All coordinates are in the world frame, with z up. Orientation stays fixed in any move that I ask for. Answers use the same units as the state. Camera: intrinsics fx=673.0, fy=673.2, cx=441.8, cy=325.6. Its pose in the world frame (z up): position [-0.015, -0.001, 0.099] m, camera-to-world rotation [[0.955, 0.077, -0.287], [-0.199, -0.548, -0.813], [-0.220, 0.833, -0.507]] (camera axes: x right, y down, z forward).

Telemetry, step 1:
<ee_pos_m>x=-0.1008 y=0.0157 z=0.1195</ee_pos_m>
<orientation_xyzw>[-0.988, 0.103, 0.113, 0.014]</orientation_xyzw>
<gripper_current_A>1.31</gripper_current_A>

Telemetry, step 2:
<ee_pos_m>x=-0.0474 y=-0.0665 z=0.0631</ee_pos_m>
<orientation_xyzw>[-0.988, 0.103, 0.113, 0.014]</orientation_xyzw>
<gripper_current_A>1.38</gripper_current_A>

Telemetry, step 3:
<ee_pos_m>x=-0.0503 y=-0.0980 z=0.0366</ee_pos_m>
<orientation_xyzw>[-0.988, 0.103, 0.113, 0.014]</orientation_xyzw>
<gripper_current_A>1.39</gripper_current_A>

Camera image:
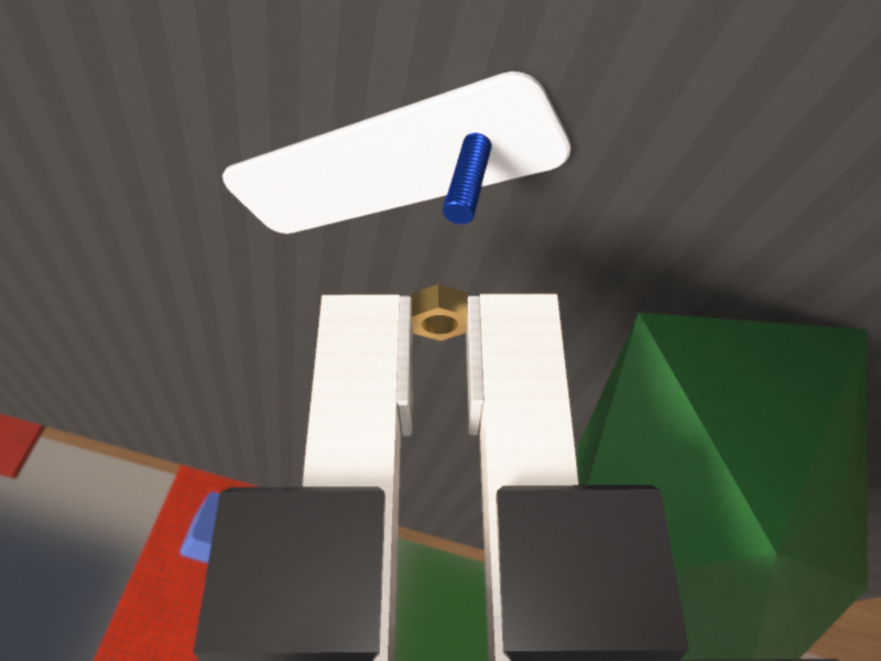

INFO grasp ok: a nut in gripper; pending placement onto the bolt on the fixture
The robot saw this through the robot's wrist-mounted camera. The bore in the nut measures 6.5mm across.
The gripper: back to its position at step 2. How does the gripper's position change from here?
x=0.0029 y=0.0315 z=0.0265
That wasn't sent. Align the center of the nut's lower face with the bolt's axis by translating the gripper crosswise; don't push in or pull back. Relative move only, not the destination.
x=0.0018 y=0.0074 z=0.0000
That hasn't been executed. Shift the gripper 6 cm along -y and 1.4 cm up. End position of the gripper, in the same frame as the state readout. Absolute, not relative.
x=-0.0503 y=-0.1580 z=0.0506
